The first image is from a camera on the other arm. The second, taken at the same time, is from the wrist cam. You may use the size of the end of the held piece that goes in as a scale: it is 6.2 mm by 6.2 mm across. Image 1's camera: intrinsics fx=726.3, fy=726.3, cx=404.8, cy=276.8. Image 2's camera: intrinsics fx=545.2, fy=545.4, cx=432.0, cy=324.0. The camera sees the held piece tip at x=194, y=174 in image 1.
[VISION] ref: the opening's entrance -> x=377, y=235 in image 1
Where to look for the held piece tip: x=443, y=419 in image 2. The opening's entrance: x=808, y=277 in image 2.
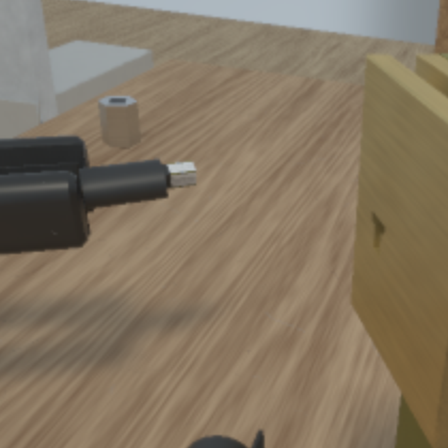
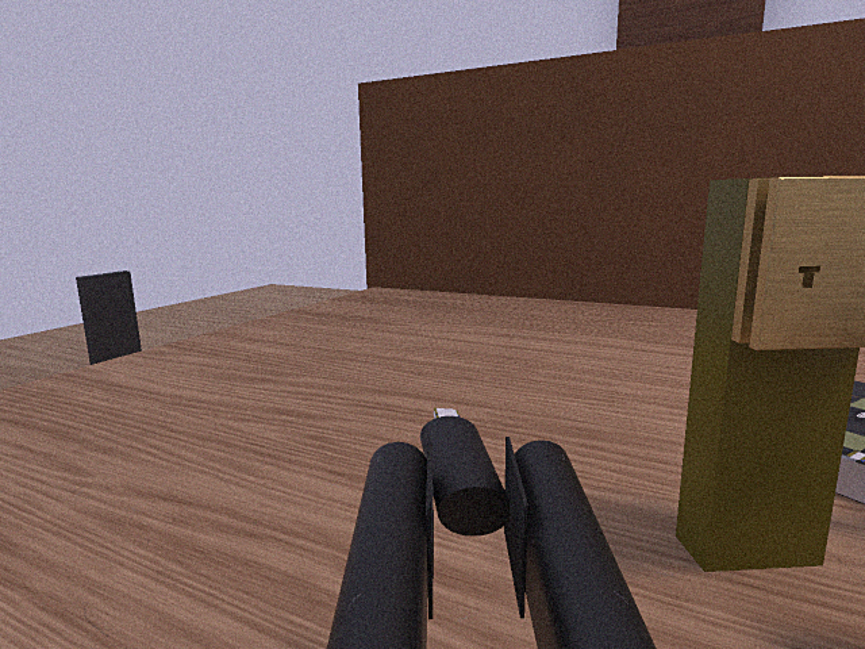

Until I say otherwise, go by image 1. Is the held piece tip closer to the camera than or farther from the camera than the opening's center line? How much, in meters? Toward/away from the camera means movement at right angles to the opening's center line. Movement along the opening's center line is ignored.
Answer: 0.113 m farther
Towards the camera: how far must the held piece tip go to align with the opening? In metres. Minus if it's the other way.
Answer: 0.113
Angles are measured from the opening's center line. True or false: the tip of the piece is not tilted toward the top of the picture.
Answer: False
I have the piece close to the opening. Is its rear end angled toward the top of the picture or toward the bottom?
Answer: Bottom
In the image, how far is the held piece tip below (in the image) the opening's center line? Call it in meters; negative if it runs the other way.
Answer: -0.016
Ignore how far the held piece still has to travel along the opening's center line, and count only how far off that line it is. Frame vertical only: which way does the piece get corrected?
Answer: Toward the bottom
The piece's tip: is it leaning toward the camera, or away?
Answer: away
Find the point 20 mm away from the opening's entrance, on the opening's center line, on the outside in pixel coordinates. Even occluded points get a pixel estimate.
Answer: x=265, y=245
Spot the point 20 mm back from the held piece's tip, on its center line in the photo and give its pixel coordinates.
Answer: x=127, y=183
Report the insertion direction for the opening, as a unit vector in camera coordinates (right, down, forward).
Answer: [0.93, -0.11, 0.35]
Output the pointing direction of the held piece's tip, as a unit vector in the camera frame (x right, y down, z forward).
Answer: [0.91, -0.19, 0.38]
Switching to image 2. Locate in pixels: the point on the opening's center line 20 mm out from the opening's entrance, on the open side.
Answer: x=864, y=288
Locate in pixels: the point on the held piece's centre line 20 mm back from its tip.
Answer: x=456, y=457
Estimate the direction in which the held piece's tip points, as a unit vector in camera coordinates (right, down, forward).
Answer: [-0.13, -0.28, 0.95]
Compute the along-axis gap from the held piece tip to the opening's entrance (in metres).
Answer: 0.020
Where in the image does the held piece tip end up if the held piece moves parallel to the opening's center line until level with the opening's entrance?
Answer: x=438, y=392
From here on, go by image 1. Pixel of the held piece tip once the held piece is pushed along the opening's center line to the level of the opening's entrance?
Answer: x=258, y=170
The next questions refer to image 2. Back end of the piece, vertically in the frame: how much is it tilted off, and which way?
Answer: 3°, down
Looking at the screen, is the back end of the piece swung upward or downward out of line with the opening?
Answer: downward
